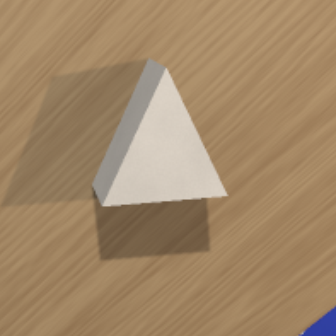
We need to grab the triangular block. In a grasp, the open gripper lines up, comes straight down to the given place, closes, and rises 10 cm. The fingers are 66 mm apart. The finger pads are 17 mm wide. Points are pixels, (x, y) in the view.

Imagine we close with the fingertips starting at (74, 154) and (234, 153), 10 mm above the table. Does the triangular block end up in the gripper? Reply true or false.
true
